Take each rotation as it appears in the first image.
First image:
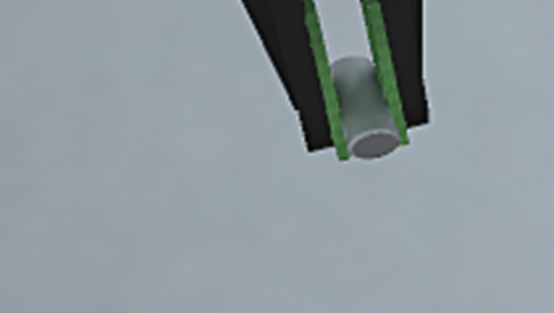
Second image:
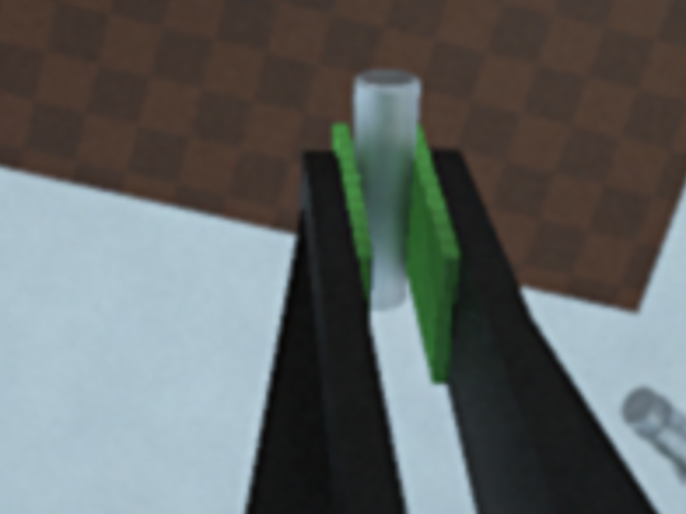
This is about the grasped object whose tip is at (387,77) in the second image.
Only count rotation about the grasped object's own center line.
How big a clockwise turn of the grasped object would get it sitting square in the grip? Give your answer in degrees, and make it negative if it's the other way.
-3
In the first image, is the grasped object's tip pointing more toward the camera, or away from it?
Toward
